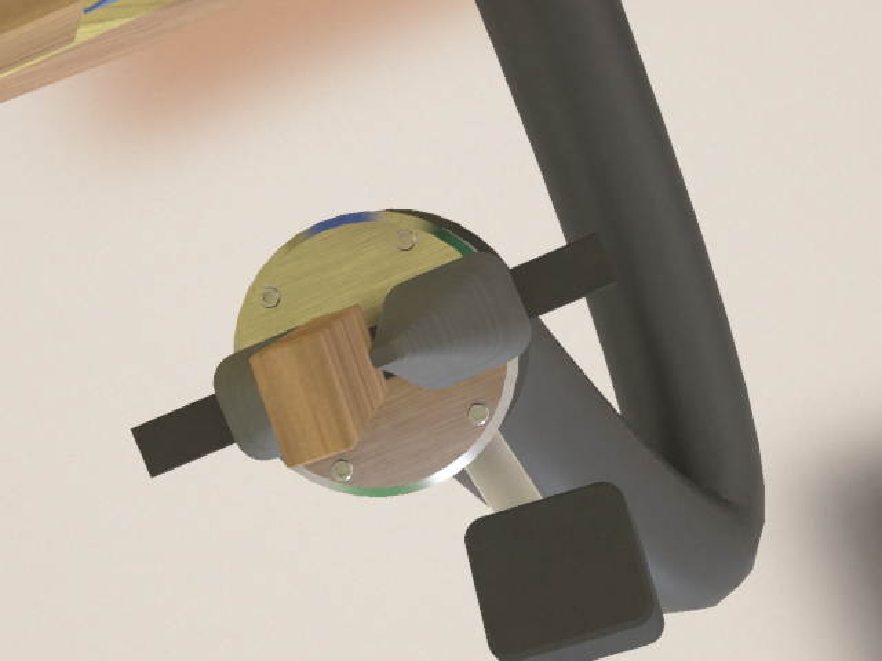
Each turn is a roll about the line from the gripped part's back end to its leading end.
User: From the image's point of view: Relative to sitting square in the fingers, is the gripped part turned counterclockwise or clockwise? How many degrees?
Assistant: 5° clockwise
